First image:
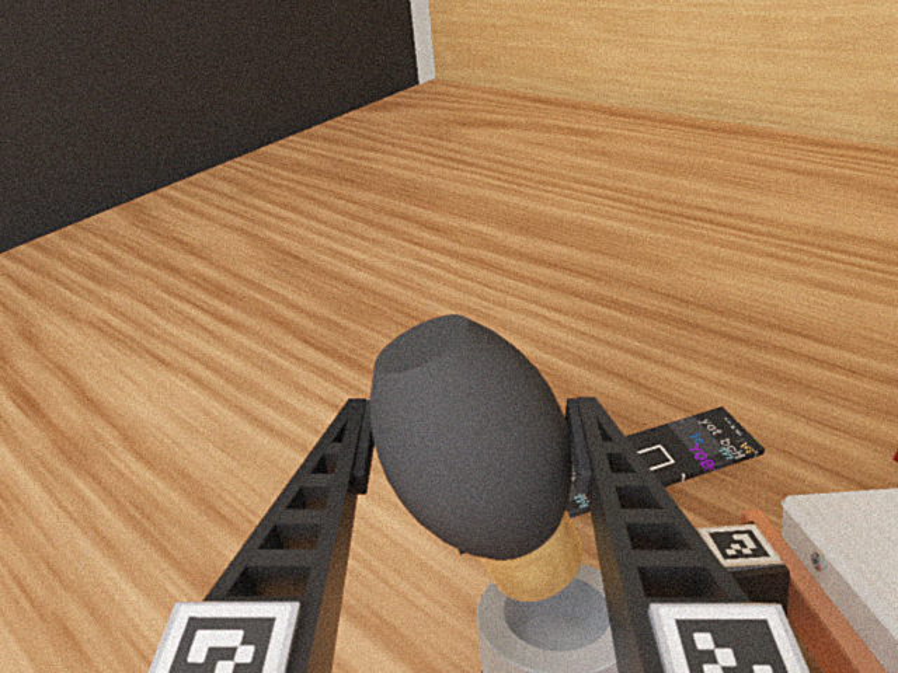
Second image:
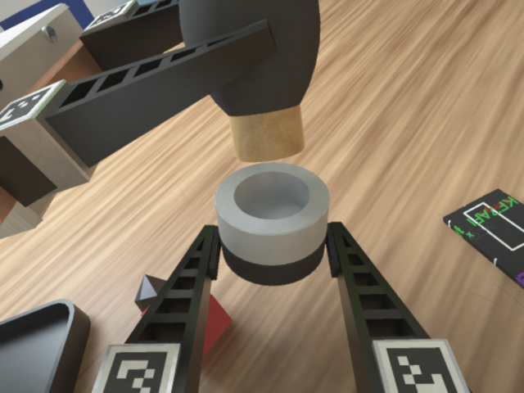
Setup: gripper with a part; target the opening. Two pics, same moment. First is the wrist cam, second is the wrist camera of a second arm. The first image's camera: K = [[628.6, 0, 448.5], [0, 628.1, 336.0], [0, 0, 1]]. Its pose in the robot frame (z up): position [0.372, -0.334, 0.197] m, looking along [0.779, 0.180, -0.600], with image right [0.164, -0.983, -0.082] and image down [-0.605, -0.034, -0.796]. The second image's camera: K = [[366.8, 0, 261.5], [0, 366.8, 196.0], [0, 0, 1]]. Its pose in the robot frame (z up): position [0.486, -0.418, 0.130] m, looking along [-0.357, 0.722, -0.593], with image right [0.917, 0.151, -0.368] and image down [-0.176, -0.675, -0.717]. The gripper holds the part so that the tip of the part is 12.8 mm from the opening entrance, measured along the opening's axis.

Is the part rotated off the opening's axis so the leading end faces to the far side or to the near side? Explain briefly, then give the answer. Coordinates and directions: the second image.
If it were straight, the part would be seen about 57° from end-on
It's seen about 78° from end-on
Its back end leans 78 - 57 = 21° to the far side, so its leading end points to the near side
Answer: near side
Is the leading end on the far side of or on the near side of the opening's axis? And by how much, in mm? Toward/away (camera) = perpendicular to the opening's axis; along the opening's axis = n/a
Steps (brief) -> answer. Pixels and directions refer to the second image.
The second image: leading end at (270, 153), opening at (271, 193)
The first image: leading end at (538, 562), opening at (556, 610)
Let g be the gap along the axis, d the offset away from the second image's camera, and s the offset to the right in the second image
s ≈ 0.0 mm
In the second image it looks 12.1 mm out along the axis: 0.78 g + 0.63 d = 12.1
In the first image it looks -3.4 mm across the axis (right is positive): -0.99 d - 0.1 s = -3.4
Solving: g = 12.7 mm, d = 3.4 mm
Answer: 3.4 mm to the far side
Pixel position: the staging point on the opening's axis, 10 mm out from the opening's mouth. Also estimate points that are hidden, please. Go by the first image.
(554, 572)
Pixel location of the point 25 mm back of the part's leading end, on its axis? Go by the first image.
(493, 478)
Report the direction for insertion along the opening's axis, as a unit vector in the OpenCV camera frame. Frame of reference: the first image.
[0.08, 0.95, 0.30]
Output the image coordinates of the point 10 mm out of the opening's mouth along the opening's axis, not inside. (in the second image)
(271, 167)
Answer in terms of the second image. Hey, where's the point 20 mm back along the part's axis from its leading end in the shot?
(259, 83)
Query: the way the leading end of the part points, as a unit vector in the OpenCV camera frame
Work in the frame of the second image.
[0.16, 0.93, 0.32]
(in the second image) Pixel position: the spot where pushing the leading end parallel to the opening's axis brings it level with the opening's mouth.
(271, 186)
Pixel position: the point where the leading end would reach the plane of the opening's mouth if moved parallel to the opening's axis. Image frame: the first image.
(540, 610)
